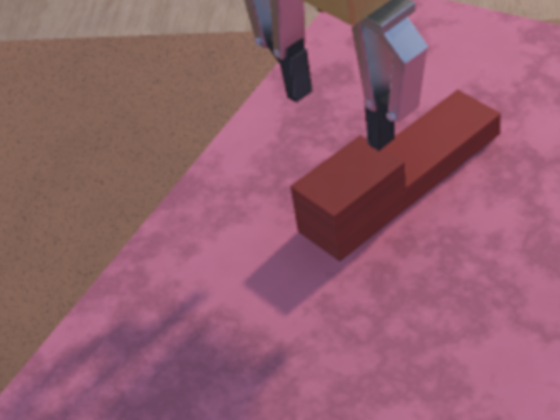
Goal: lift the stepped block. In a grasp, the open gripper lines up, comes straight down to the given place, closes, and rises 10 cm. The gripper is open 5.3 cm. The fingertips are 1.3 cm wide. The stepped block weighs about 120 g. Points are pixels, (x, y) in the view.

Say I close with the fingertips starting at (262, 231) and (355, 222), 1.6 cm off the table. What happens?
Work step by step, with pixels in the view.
Way in: a finger hits the stepped block at (353, 201).
Answer: A finger hits the stepped block on the way in.
